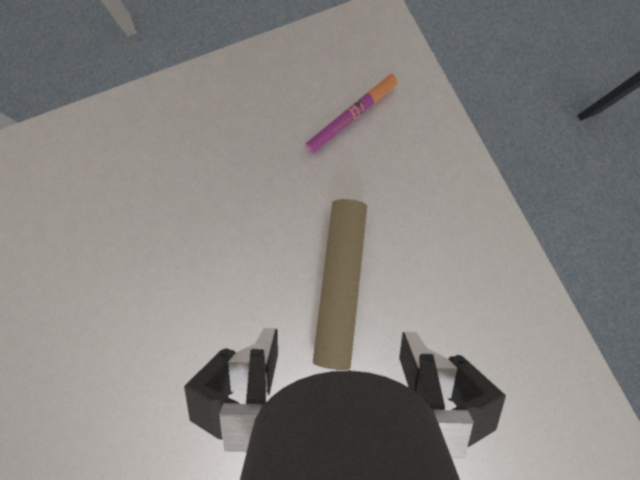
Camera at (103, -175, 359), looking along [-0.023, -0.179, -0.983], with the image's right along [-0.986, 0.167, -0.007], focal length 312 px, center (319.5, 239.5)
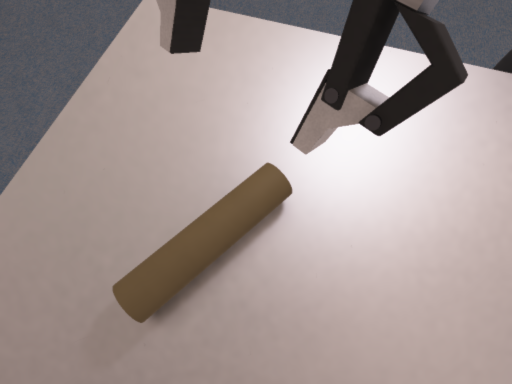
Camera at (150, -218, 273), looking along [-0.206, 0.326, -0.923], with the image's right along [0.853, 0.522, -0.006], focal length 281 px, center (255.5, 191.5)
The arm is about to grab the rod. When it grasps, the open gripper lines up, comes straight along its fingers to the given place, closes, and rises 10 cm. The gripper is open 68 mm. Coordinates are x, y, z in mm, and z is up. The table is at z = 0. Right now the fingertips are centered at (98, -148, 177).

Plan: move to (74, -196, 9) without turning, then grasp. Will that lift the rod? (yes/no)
yes

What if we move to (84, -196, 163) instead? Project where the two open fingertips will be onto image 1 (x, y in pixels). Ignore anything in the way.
(292, 256) and (399, 259)

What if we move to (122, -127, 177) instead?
(239, 389) and (364, 392)
